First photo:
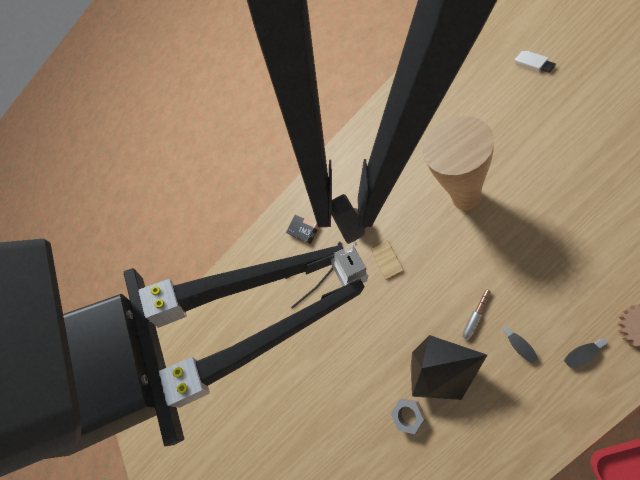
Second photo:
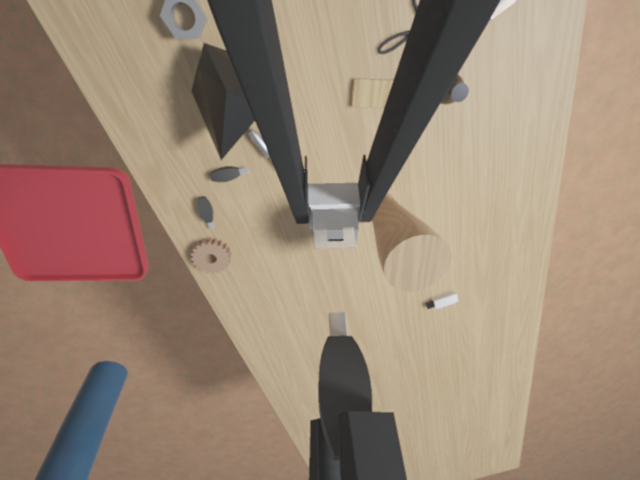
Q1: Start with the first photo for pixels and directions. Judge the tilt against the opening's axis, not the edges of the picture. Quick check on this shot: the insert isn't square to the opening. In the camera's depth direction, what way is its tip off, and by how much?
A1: Away from the camera, 5°
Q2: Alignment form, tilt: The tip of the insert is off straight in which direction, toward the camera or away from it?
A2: The tip is off straight by 5° away from the camera.
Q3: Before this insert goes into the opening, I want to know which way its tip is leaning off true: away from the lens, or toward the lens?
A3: Away from the lens
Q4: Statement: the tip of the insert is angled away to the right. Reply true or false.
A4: true
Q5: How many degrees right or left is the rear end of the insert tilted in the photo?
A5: 9° left.
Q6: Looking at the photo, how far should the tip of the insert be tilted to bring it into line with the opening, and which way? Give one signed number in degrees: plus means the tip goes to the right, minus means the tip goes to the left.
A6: -9°
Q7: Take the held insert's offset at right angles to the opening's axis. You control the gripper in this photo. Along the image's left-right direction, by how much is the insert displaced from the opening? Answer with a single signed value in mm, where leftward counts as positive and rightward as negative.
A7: -0.9 mm
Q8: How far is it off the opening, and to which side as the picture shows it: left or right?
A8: 0.9 mm to the right
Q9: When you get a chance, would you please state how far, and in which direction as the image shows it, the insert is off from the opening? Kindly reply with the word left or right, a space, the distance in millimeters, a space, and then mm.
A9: right 0.9 mm
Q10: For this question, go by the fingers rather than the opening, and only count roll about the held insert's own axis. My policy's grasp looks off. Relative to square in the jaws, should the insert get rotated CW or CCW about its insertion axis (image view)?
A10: CW
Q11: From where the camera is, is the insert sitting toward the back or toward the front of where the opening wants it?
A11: front
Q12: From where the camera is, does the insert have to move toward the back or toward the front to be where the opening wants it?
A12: back
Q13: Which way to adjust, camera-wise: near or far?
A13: Far.
